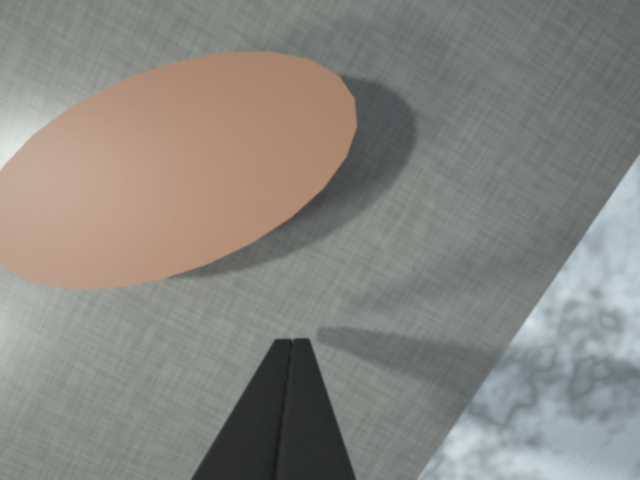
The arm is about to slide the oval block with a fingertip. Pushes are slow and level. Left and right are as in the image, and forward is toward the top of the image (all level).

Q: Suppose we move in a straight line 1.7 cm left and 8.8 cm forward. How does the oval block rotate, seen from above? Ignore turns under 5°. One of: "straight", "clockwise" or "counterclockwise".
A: counterclockwise

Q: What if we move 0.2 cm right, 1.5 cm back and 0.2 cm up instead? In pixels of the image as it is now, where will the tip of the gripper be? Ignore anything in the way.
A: (297, 381)

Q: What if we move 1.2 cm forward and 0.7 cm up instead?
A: (290, 323)

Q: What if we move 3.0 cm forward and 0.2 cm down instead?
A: (291, 268)
